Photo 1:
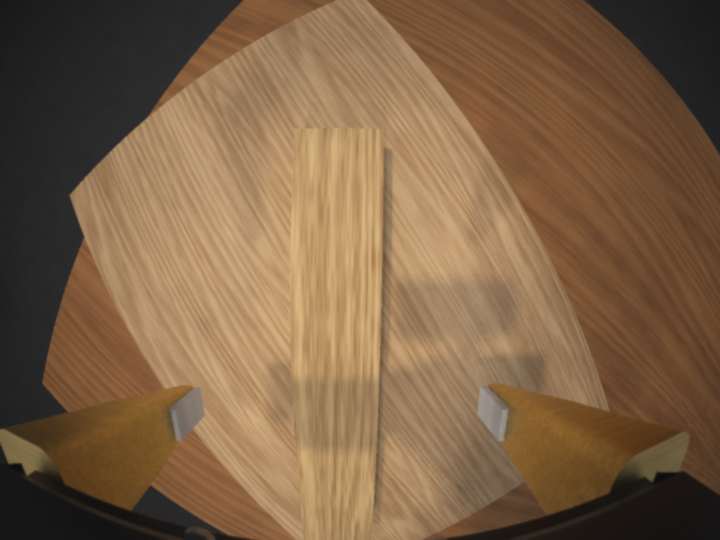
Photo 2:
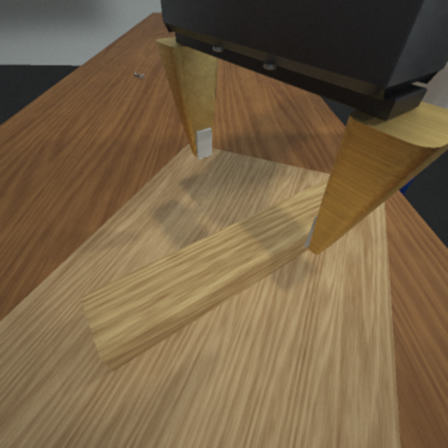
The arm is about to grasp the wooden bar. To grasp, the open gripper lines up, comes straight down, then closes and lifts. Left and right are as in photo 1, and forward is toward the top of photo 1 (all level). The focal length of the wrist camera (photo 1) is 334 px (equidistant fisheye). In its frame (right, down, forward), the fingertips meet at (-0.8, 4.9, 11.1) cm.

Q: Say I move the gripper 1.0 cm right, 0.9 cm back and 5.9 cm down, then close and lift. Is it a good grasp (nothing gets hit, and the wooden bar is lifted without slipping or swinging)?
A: Yes.

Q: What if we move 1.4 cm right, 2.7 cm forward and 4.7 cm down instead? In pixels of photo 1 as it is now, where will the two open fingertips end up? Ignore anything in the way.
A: (264, 313) and (474, 309)

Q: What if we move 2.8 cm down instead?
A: (227, 376) and (457, 374)

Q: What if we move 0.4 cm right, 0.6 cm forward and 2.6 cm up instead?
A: (177, 418) and (521, 414)

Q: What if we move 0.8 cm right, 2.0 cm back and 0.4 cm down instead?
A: (231, 443) and (486, 438)

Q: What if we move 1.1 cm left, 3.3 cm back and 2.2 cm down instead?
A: (211, 442) and (431, 446)

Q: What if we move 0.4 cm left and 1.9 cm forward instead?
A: (187, 352) and (472, 351)

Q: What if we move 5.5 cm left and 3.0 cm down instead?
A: (135, 365) and (334, 377)
